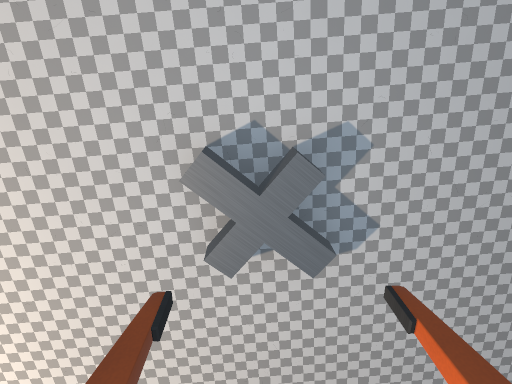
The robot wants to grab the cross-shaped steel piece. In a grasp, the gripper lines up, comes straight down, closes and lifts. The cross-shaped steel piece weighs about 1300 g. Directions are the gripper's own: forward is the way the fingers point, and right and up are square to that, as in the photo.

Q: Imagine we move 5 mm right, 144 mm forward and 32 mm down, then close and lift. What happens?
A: It's held firmly, and lifts cleanly.

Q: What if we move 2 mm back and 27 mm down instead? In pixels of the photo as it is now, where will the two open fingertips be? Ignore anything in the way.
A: [178, 360] and [376, 354]

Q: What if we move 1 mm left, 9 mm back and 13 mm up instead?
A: [159, 279] and [399, 273]
